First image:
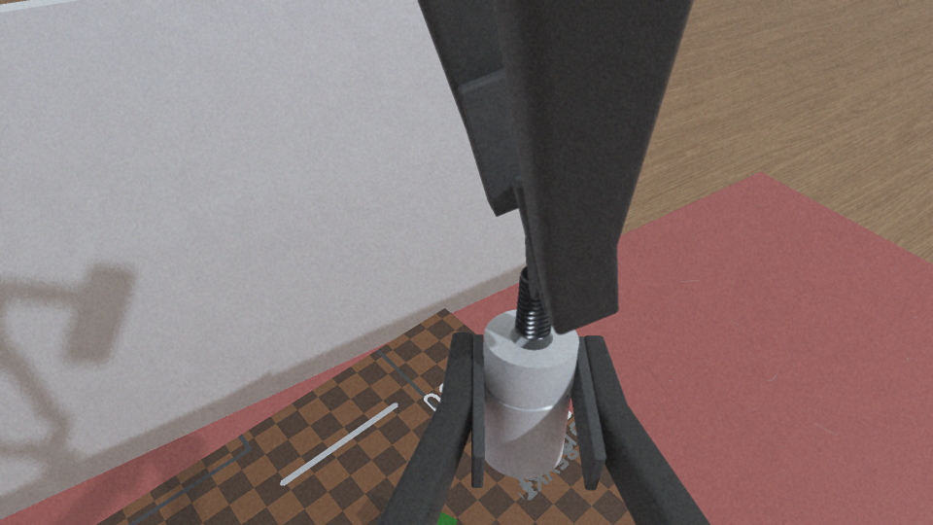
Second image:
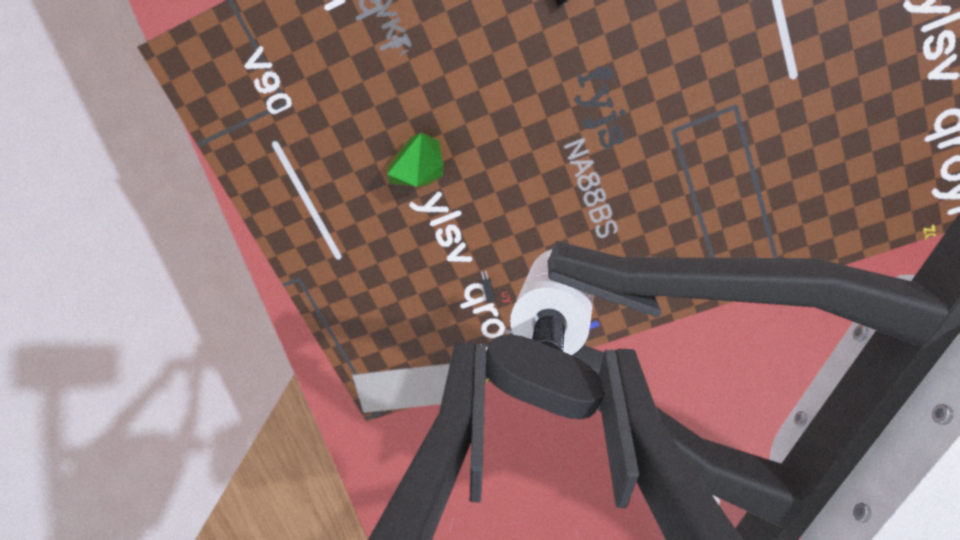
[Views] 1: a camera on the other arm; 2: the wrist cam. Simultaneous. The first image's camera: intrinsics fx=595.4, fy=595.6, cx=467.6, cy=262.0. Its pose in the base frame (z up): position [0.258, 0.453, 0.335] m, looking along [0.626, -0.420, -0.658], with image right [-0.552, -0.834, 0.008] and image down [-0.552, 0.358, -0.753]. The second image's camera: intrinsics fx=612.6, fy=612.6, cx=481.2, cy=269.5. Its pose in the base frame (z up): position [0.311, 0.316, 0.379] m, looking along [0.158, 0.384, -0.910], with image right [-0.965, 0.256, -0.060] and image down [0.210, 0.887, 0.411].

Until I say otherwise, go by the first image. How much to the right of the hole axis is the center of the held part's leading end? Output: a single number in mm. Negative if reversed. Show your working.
Leading end at [532, 329], hole at [531, 336]
Gap along the axis ≈ 2.2 mm
Pushed straight in, it lands at [531, 337]
Its miss has a component of 0.6 px to the right
Scale that way ≈ 4.67 px/mm
Offset = 0.6 / 4.67 = 0.1 mm
Answer: 0.1
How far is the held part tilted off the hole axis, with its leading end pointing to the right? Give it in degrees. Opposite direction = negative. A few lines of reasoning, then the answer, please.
Leading end at [532, 329]
10 mm back along its center line: [537, 291]
If it were straight, that would be at [536, 290]
The difference has a component of 1.2 px to the right
At about 4.93 px/mm, that's 1.2 / 4.93 = 0.2 mm
Its tail end leans asin(0.2 / 10) = 1° that way, so its leading end points to the left
Answer: -1
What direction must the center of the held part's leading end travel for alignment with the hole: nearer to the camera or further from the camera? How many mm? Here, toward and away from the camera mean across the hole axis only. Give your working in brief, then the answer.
The first image: leading end at [532, 329], hole at [531, 336]
The second image: leading end at [549, 328], hole at [549, 324]
Let g be the gap along the axis, d the offset away from the first image's camera, and s the offset to the right in the first image
s ≈ 0.1 mm
In the first image it looks 1.5 mm out along the axis: 0.79 g + 0.61 d = 1.5
In the second image it looks 0.3 mm across the axis (right is positive): -0.96 d + 0.27 s = 0.3
Solving: g = 2.1 mm, d = -0.3 mm
Answer: further, 0.3 mm
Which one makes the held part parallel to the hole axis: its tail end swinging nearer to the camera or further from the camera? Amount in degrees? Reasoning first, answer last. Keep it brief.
If it were straight, the held part would be seen about 53° from end-on
It's seen about 50° from end-on
Its tail end leans 53 - 50 = 3° nearer to the camera, so its leading end points further from the camera
Answer: further, 3°
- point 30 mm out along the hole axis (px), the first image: [543, 210]
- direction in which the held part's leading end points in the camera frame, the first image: [-0.04, 0.82, 0.57]
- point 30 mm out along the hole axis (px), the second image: [532, 382]
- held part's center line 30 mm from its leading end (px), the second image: [541, 389]
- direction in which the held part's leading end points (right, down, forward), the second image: [0.16, -0.35, 0.92]
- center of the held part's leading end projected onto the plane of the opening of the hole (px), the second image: [550, 324]
